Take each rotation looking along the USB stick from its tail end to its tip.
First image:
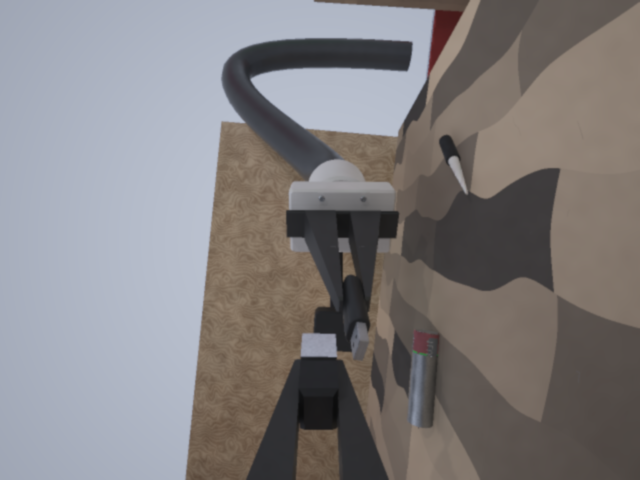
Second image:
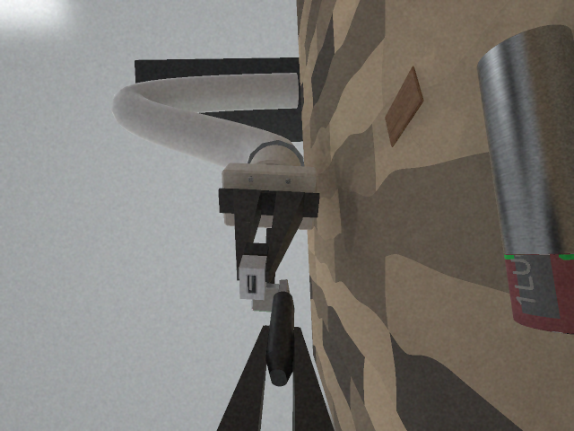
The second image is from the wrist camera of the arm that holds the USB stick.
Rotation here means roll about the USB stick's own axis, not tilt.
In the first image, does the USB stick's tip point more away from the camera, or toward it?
Toward
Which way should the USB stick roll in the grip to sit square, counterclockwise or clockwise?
Clockwise
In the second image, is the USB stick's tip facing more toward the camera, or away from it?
Away
